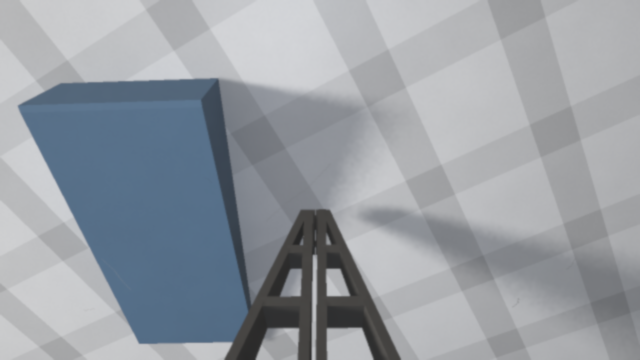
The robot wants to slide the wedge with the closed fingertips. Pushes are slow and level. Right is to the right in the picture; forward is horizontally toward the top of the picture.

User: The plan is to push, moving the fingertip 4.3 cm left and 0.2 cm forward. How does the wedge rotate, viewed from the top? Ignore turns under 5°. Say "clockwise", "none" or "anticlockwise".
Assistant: none

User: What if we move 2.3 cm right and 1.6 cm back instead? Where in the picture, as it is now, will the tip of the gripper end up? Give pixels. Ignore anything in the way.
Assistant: (383, 254)

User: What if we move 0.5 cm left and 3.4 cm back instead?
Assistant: (301, 293)

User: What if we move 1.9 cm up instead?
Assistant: (314, 248)

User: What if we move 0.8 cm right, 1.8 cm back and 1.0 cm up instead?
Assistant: (338, 277)
